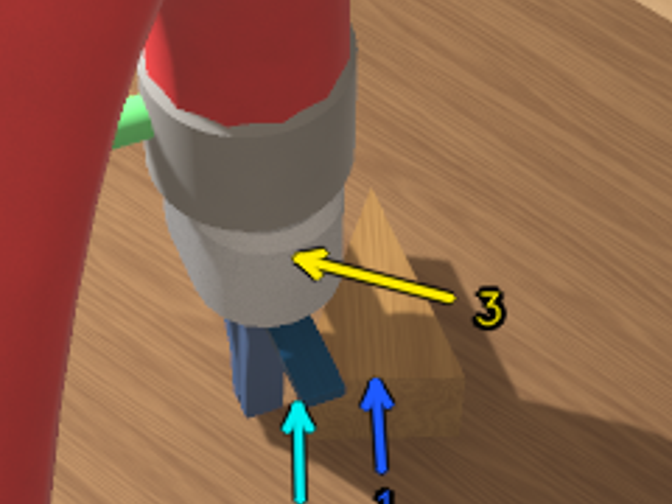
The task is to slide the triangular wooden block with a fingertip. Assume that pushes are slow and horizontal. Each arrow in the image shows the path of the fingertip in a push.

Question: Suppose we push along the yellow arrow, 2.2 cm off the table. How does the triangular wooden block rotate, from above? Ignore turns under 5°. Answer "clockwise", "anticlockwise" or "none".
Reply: anticlockwise
